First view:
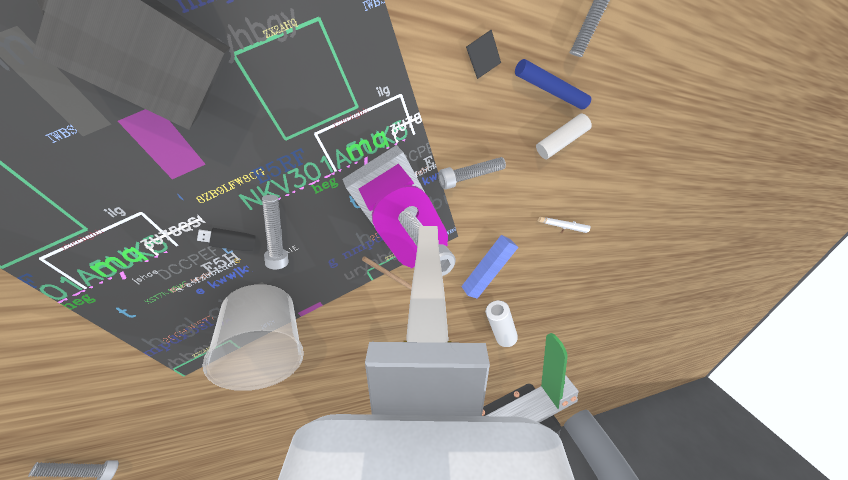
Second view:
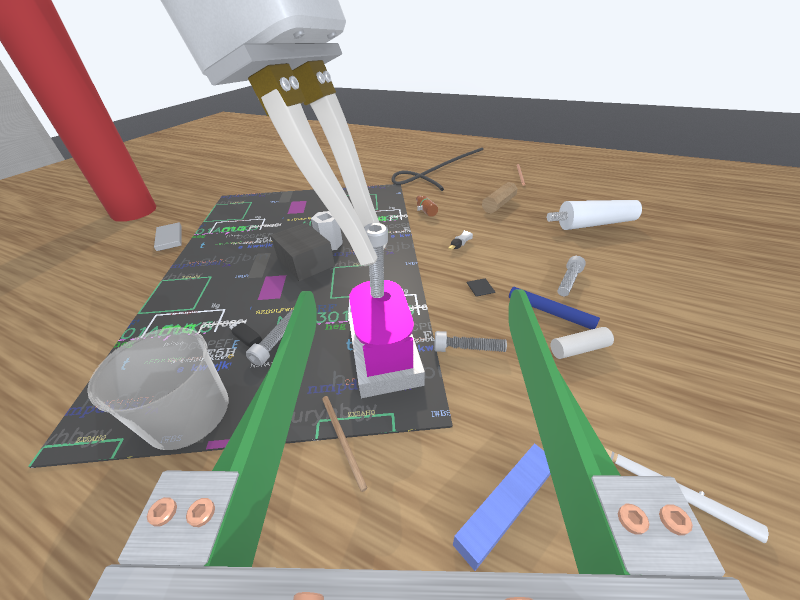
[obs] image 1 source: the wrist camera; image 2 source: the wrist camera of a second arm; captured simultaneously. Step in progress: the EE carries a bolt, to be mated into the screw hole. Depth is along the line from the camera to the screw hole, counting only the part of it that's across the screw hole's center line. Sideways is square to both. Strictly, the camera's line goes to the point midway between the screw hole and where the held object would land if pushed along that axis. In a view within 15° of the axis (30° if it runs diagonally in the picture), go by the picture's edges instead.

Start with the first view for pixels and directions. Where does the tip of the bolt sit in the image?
(405, 216)
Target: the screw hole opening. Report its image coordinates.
(410, 213)
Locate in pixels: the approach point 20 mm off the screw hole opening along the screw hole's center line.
(421, 230)
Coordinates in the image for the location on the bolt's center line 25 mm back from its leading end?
(421, 237)
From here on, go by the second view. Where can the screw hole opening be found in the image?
(383, 296)
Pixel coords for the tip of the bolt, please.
(377, 293)
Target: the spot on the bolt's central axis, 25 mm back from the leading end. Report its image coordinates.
(376, 265)
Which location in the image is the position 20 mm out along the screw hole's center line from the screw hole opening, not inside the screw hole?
(381, 274)
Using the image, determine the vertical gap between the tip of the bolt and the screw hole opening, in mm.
1.9
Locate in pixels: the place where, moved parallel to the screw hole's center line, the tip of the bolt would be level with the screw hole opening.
(377, 295)
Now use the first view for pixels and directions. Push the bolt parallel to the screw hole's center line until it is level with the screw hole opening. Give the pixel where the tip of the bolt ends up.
(404, 215)
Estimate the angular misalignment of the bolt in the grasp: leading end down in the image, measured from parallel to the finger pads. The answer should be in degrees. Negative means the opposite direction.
-5
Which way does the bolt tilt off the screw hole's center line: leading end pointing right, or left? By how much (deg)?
3 degrees left
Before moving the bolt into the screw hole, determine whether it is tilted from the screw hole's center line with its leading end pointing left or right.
left
